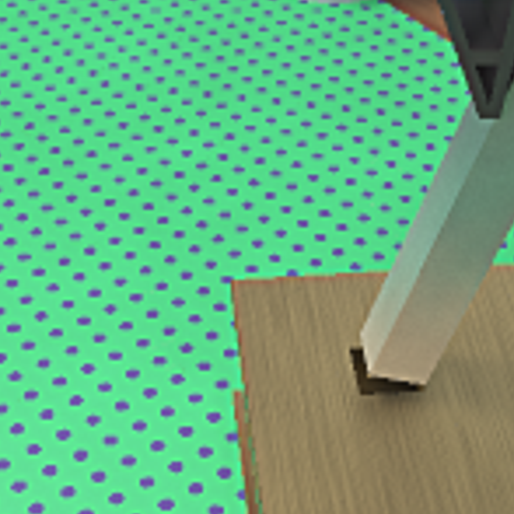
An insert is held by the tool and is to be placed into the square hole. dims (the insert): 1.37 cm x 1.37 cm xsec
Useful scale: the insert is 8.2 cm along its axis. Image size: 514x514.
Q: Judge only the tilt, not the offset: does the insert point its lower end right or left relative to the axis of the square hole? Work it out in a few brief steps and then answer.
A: Lower end at [391, 361]
50 mm back along its center line: [486, 173]
If it were straight, that would be at [416, 170]
The difference has a component of 70.6 px right
At about 5.21 px/mm, that's 70.6 / 5.21 = 13.6 mm
Its tail end leans asin(13.6 / 50) = 16° that way, so its lower end points left
Answer: left
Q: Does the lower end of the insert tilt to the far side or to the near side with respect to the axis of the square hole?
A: near side
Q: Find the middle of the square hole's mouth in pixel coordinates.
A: [386, 369]
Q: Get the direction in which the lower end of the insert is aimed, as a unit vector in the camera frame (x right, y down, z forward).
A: [-0.31, 0.64, 0.70]
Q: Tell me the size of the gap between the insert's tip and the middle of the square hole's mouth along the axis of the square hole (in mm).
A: 4.6
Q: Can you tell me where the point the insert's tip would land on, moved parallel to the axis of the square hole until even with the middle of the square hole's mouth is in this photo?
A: [389, 375]
